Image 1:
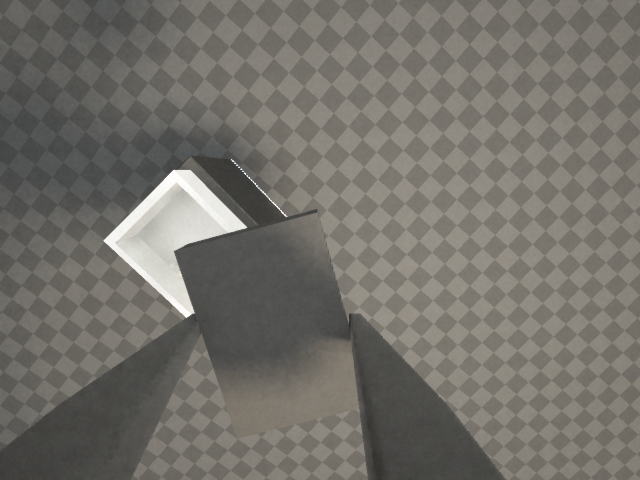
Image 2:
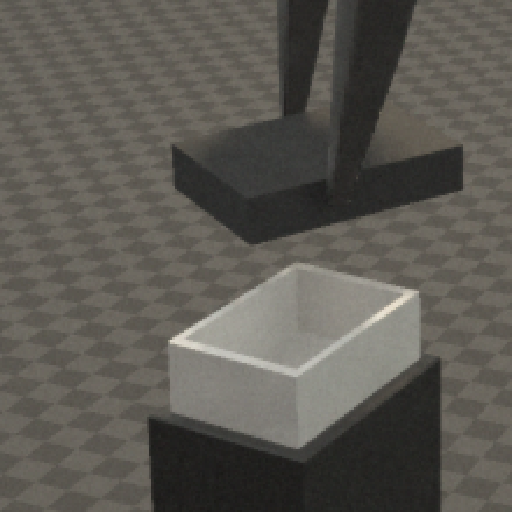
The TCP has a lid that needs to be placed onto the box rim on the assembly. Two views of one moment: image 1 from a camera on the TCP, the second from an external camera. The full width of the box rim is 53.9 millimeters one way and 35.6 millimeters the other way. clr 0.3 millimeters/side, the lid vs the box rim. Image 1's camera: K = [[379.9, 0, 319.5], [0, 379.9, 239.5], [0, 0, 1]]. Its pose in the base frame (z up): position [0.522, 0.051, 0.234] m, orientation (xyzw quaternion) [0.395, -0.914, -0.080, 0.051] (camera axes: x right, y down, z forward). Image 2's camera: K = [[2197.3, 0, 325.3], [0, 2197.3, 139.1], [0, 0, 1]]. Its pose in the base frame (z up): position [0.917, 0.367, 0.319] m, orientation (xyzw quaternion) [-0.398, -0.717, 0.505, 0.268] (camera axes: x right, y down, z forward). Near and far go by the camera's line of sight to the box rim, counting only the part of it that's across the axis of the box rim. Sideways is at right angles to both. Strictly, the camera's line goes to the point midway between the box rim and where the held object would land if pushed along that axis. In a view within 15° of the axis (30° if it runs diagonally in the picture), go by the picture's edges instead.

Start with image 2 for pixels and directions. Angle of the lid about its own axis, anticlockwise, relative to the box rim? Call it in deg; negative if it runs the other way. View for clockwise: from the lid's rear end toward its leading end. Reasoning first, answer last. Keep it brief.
Across its leading end, its midline runs from (210, 216) to (419, 163)
Matched to the box rim, that would run from (250, 233) to (379, 149)
So it's rolled about 28° clockwise
=> -28

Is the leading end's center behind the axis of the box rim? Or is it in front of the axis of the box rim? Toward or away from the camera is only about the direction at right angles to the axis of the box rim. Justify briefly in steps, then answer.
Image 2: leading end at (317, 189), box rim at (296, 316)
Image 1: leading end at (279, 315), box rim at (195, 261)
Let g be the gap along the axis, d the offset away from image 2's camera, and s the offset to the right in image 2
s ≈ 5.8 mm
In image 2 it looks 31.0 mm out along the axis: 0.91 g + 0.42 d = 31.0
In image 1 it looks 29.8 mm across the axis (down is positive): 0.79 d + 0.61 s = 29.8
Solving: g = 18.7 mm, d = 33.2 mm
=> Behind

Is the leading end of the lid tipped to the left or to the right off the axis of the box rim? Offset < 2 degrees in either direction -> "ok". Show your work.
Leading end at (317, 189)
10 mm back along its center line: (316, 152)
If it were straight, that would be at (316, 151)
The difference has a component of 0.6 px to the left
At about 4.07 px/mm, that's 0.6 / 4.07 = 0.1 mm
Its rear end leans asin(0.1 / 10) = 1° that way, so its leading end points to the right
=> ok

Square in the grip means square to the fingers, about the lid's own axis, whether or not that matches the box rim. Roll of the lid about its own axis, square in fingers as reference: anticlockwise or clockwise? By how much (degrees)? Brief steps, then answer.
Across its leading end, its midline runs from (210, 216) to (419, 163)
Square in the fingers, that would run from (200, 205) to (432, 174)
So it's rolled about 15° anticlockwise
=> 15 degrees anticlockwise

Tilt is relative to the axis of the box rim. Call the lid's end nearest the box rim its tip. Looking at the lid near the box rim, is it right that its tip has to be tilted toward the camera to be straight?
Yes

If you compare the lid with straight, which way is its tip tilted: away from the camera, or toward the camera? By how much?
Away from the camera, 2 degrees

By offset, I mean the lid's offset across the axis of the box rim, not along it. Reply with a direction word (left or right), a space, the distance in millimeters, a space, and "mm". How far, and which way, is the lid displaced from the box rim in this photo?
right 5.8 mm

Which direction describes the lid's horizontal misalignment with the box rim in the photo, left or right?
Right
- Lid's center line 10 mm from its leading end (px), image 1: (276, 328)
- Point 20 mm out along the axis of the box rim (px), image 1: (176, 277)
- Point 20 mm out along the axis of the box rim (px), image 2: (294, 237)
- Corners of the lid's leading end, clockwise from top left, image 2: (174, 188), (378, 138), (463, 190), (249, 246)
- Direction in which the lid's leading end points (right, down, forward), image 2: [0.03, 0.93, 0.38]
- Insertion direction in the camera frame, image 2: [0.02, 0.94, 0.35]
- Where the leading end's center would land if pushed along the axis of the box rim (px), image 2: (319, 259)
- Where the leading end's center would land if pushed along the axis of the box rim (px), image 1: (283, 296)

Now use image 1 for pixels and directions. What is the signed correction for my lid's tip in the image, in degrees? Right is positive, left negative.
-2°
